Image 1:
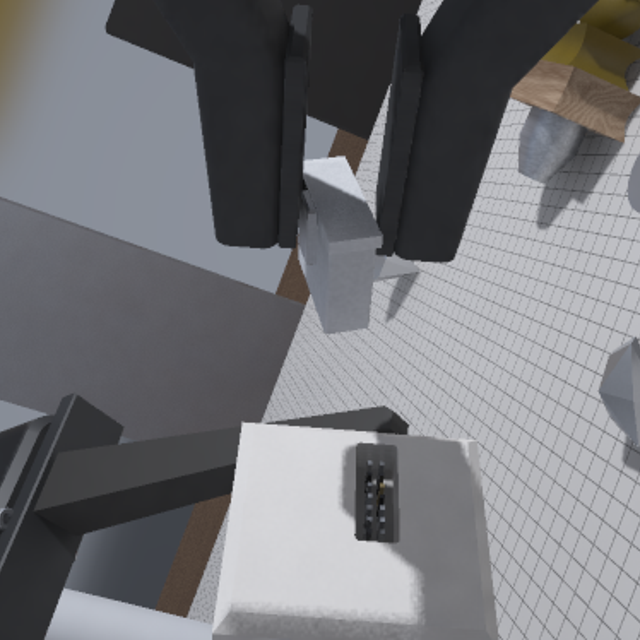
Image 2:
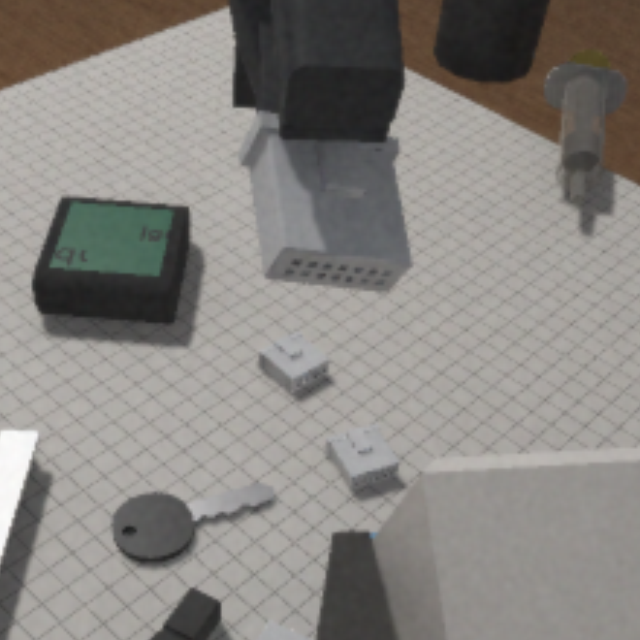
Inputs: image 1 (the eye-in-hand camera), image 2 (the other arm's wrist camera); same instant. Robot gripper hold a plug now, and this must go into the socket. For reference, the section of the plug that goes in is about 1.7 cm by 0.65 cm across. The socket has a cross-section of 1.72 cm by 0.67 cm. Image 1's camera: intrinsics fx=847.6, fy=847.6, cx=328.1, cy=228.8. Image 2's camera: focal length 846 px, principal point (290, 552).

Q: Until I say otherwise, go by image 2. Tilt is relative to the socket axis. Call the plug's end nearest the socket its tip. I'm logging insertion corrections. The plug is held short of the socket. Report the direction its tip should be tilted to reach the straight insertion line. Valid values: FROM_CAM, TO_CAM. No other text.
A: TO_CAM

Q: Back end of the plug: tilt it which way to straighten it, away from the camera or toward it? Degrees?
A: Away from the camera, 2°

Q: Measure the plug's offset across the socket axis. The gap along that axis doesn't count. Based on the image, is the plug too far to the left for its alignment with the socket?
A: Yes

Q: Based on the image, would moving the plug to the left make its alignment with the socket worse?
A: Yes

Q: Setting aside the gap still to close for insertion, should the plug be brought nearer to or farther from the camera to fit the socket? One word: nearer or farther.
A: farther

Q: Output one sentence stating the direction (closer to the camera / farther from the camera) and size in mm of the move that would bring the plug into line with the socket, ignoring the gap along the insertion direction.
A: Move it 13.6 mm farther from the camera.
